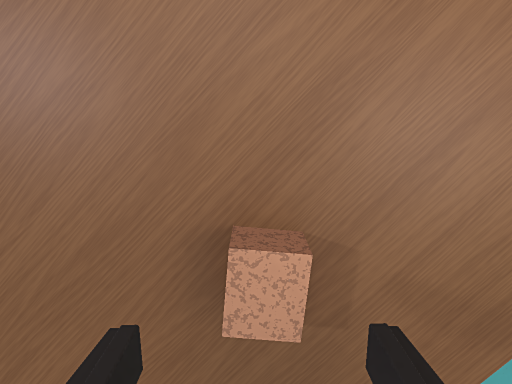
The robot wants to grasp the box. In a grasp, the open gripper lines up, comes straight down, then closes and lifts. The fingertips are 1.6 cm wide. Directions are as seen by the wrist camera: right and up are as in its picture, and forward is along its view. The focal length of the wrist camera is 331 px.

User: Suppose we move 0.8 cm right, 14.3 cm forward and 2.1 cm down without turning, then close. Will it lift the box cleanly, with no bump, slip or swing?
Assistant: Yes.

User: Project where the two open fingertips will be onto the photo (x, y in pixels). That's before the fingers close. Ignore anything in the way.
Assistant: (214, 289) and (315, 288)

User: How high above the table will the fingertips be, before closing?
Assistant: 1.9 cm
